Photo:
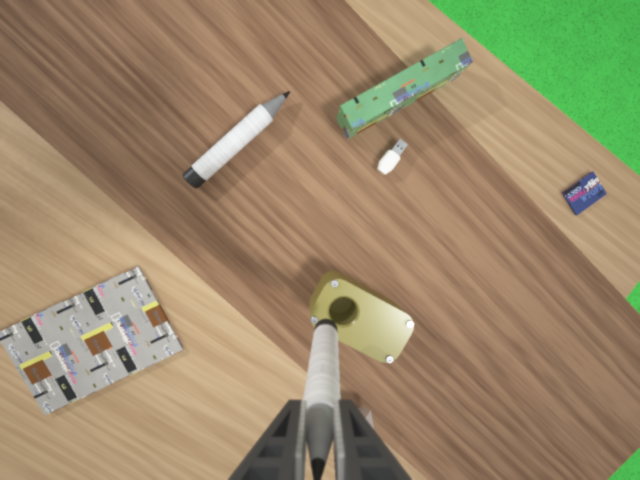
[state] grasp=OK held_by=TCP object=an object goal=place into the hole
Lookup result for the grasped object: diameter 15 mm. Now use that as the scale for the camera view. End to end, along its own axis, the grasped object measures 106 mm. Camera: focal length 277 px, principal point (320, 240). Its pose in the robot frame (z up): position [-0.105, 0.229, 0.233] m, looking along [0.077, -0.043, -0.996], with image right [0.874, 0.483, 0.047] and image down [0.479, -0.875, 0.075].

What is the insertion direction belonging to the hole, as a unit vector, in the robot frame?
[0.00, 0.00, -1.00]

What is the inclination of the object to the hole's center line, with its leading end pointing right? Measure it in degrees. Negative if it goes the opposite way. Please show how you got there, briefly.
Leading end at (326, 329)
50 mm back along its center line: (323, 371)
If it were straight, that would be at (333, 370)
The difference has a component of 9.7 px left
At about 2.1 px/mm, that's 9.7 / 2.1 = 4.6 mm
Its rear end leans asin(4.6 / 50) = 5° that way, so its leading end points right
Final answer: +5

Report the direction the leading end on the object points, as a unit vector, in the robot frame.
[0.08, 0.05, -1.00]

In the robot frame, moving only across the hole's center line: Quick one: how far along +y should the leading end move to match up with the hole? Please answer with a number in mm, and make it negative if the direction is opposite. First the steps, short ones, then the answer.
Move right ≈ 15.0 mm, along [0.71, 0.70, 0.00]
Move farther from the camera ≈ 0.5 mm, along [0.70, -0.71, 0.00]
y: 15.0 × 0.7 + 0.5 × -0.71 = 10.1 mm
Final answer: +10.1

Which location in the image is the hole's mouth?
(343, 311)

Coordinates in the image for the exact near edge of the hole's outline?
(339, 298)

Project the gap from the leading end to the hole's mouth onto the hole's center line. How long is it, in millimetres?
23.1 mm

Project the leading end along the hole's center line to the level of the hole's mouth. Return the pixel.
(323, 316)
